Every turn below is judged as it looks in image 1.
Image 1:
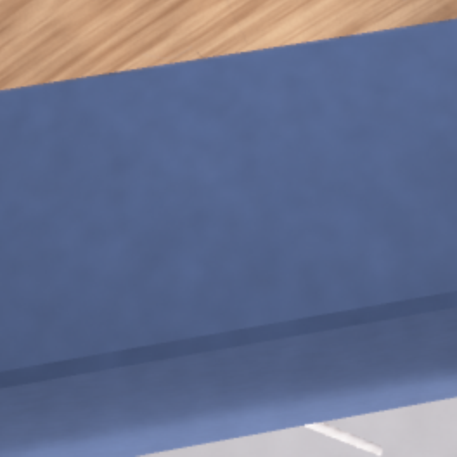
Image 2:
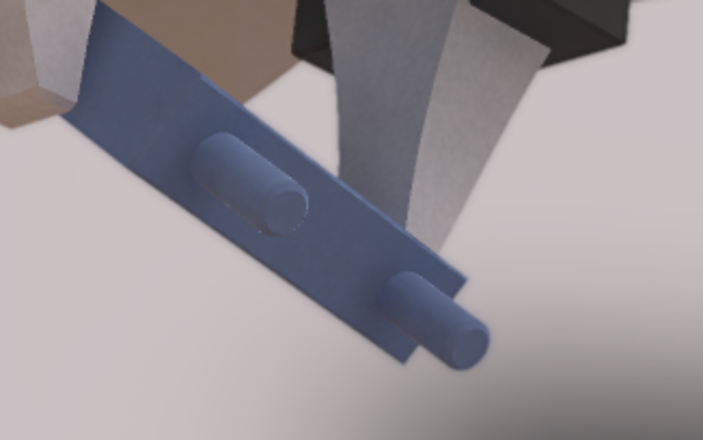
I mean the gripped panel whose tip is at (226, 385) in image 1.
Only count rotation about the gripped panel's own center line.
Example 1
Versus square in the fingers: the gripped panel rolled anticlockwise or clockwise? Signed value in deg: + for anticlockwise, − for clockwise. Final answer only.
+10

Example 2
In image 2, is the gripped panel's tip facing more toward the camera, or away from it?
toward
